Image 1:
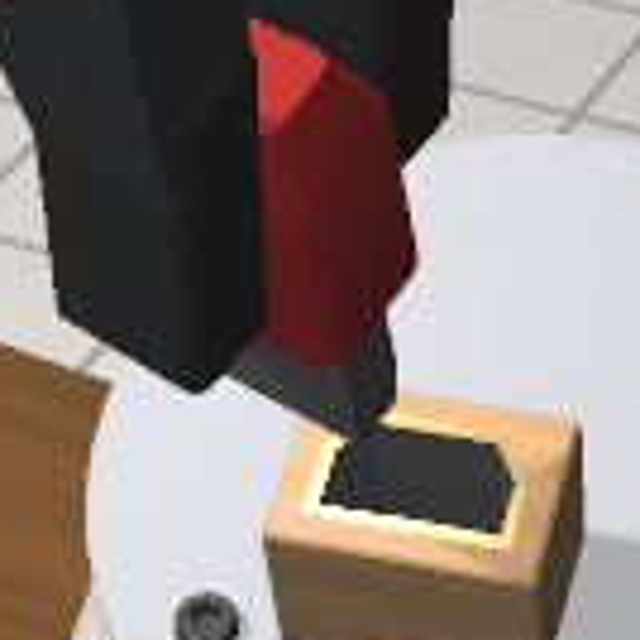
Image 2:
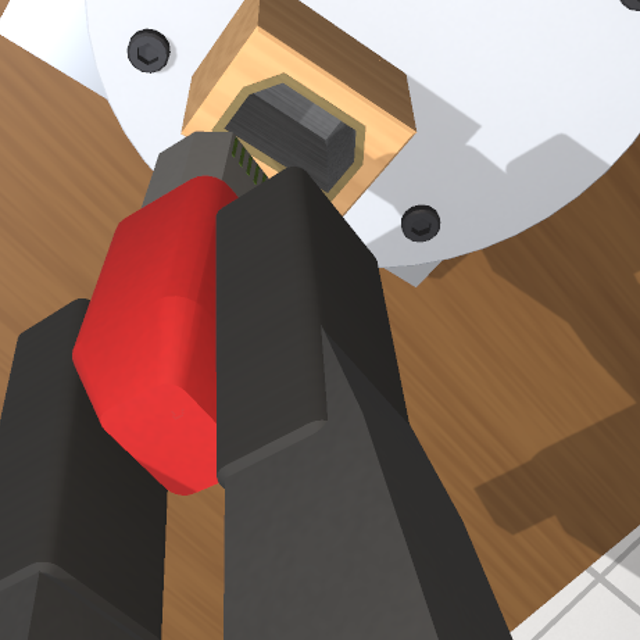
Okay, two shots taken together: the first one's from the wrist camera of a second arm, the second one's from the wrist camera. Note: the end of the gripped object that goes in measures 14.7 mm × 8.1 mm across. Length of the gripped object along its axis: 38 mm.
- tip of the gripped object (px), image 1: (314, 371)
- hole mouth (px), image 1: (421, 476)
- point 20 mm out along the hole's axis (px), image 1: (405, 331)
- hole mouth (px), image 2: (298, 134)
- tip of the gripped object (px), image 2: (231, 185)
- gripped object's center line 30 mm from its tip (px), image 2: (190, 371)
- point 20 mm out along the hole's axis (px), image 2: (297, 223)
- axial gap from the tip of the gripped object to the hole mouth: 1.6 cm
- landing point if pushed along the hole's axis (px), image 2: (238, 117)
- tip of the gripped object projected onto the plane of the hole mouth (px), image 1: (331, 484)

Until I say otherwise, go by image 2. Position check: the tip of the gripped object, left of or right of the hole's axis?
left

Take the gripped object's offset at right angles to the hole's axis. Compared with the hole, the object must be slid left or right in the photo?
Right

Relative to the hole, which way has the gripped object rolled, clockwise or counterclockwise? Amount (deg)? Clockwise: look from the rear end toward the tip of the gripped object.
clockwise, 20°

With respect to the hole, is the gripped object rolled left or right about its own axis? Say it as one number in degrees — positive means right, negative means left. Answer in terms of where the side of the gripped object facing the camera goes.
+20

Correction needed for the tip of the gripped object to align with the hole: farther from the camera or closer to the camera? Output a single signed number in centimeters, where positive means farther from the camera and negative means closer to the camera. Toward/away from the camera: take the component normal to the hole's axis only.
+0.2

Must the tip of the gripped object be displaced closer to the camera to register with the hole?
no

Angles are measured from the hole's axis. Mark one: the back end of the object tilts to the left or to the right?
left

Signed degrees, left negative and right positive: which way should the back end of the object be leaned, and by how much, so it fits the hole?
+3°

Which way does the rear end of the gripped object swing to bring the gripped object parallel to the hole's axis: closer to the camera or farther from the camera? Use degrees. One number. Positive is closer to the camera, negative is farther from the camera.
+2

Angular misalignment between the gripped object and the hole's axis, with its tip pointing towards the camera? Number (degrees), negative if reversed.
+2

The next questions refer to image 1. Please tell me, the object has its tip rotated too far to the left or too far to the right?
Too far to the right.
